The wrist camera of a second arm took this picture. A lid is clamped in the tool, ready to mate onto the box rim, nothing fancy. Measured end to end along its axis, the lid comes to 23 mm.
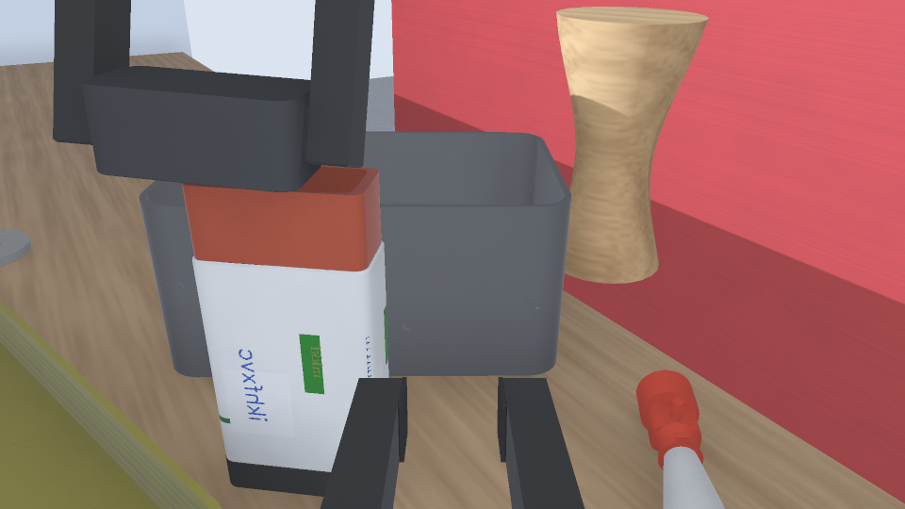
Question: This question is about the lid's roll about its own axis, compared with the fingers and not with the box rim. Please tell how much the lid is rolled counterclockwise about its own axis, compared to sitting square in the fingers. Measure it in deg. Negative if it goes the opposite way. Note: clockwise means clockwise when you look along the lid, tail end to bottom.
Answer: 1
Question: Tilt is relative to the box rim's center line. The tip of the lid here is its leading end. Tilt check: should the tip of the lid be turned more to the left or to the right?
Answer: right
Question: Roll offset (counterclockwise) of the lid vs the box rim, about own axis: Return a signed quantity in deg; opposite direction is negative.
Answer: 1
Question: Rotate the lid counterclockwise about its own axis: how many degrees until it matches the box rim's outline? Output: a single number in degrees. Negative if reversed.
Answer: -1
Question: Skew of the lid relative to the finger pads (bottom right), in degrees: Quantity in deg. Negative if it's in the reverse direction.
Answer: -1
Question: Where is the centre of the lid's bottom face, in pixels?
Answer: [213, 168]
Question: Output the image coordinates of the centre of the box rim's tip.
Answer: [282, 176]
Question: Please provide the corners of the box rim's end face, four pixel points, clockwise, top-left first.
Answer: [177, 185], [214, 159], [381, 168], [361, 196]
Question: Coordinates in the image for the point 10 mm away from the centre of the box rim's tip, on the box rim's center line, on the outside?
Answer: [279, 141]
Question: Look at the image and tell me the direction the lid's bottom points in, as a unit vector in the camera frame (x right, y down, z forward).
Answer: [-0.06, 0.90, 0.43]
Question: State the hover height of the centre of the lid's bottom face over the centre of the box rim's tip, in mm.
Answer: 4
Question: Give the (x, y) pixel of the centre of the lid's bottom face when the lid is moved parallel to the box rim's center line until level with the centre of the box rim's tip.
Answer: [215, 181]
